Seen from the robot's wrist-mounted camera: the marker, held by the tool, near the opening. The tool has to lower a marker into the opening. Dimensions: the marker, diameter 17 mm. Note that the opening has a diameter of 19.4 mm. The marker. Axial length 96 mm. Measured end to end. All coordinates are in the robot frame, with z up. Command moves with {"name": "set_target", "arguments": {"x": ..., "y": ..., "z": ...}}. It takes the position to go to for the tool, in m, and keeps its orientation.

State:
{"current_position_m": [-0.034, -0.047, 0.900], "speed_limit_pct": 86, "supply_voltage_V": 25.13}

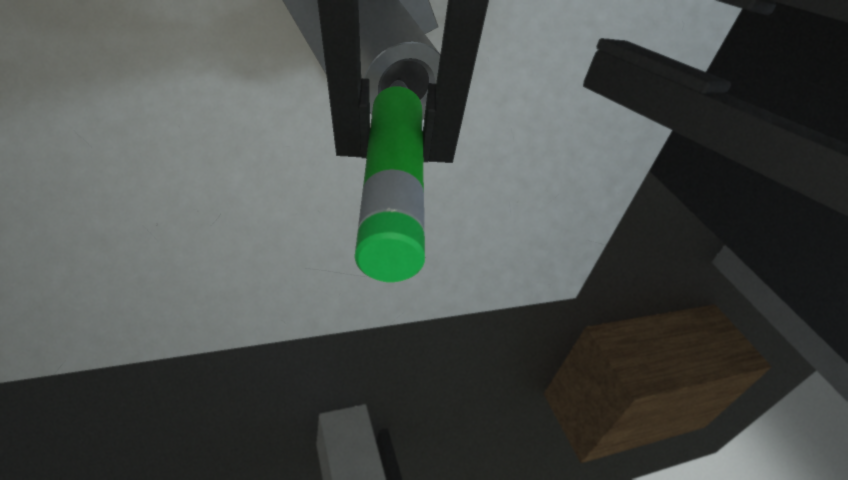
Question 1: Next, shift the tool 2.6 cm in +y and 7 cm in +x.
{"name": "set_target", "arguments": {"x": 0.036, "y": -0.021, "z": 0.900}}

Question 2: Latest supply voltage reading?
25.13 V
